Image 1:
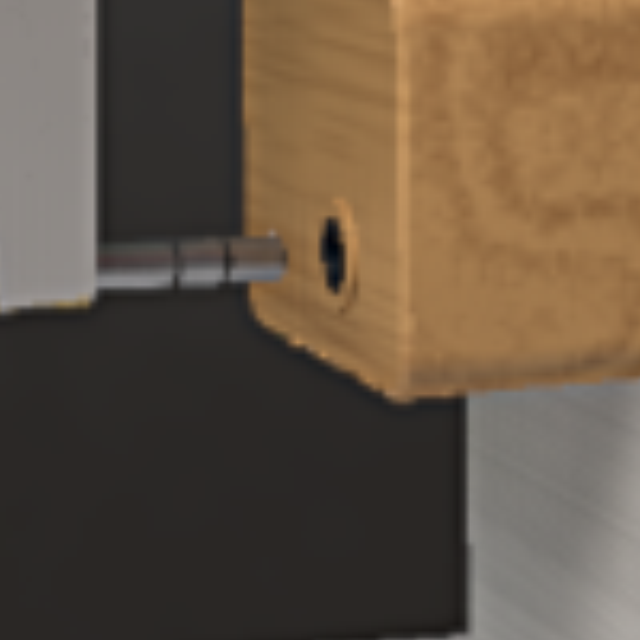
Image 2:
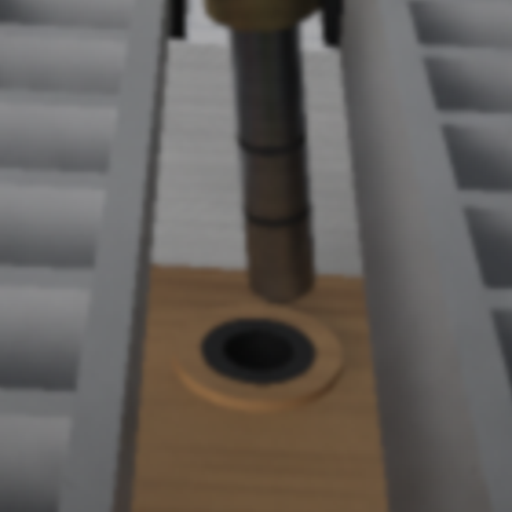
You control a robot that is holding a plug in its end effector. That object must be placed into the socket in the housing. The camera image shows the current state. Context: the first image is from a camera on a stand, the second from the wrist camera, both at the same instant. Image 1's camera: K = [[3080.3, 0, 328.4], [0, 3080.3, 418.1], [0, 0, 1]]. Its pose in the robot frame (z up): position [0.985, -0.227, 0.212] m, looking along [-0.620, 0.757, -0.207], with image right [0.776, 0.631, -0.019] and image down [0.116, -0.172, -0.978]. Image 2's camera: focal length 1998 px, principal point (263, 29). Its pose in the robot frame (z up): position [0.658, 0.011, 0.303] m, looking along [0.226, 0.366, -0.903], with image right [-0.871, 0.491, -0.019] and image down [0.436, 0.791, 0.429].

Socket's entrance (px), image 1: (333, 255)
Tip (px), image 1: (282, 257)
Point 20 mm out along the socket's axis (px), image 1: (196, 265)
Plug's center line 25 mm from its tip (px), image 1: (115, 265)
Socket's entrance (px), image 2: (258, 350)
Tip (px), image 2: (282, 290)
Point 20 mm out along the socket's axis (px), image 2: (270, 167)
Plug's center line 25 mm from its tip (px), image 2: (266, 54)
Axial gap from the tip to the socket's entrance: 6.9 mm
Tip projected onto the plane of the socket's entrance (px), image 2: (278, 351)
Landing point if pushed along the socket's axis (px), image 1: (329, 254)
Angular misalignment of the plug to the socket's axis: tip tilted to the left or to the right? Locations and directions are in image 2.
Right
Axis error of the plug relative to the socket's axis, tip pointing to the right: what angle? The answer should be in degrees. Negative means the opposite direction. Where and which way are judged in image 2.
7
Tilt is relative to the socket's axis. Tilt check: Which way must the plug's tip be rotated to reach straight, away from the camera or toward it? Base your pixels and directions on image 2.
The tip must be rotated 2° toward the camera.
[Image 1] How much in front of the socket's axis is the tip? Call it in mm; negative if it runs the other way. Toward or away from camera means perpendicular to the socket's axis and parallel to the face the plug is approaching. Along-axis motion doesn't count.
-1.9
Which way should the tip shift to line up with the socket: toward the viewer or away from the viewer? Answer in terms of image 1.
Toward
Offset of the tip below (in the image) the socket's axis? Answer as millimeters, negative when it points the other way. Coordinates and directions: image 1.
-0.3
